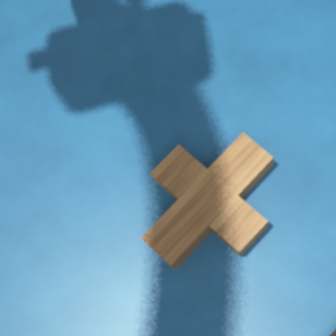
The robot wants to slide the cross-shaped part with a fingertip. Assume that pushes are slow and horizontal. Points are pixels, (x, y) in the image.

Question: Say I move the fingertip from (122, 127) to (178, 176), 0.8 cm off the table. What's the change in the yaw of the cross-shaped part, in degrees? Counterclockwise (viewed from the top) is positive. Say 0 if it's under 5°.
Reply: 0
